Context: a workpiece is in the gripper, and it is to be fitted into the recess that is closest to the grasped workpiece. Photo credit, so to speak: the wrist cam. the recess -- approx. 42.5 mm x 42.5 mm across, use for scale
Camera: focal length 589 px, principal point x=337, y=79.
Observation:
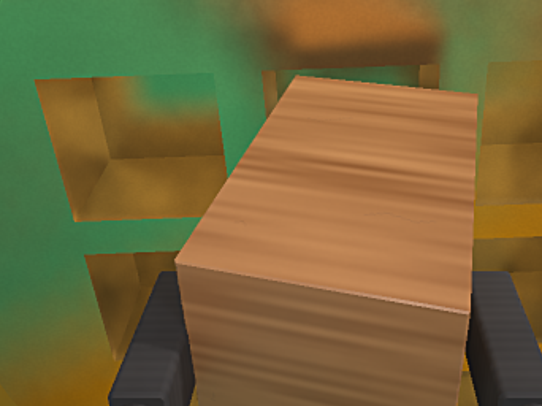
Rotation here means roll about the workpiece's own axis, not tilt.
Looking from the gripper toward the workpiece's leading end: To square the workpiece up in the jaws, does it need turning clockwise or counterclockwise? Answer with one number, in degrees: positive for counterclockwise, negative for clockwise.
0
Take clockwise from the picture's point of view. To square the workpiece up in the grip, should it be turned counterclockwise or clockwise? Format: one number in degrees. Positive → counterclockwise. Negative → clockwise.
0
